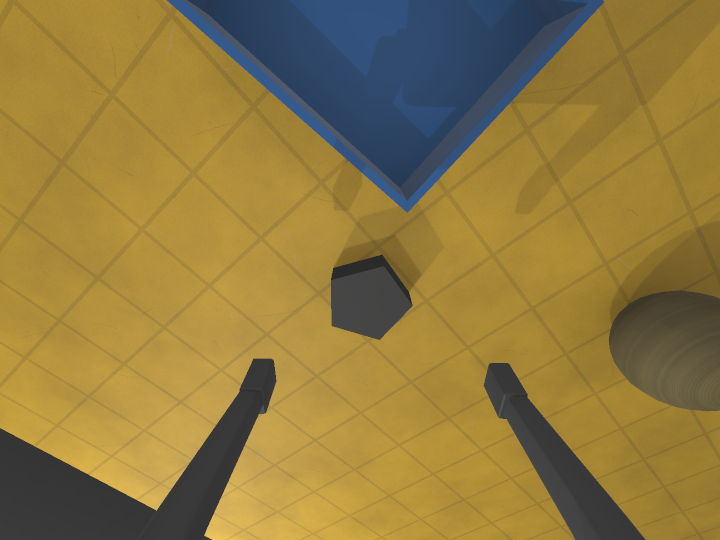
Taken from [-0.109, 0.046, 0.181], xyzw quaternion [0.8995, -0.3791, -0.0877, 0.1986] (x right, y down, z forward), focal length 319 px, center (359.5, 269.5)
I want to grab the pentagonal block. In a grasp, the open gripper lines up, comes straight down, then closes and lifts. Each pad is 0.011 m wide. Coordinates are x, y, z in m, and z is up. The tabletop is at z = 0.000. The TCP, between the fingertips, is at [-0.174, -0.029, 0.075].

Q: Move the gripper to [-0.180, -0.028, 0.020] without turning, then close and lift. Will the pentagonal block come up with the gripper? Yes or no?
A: No

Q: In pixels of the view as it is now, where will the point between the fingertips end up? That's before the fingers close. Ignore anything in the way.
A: [367, 309]
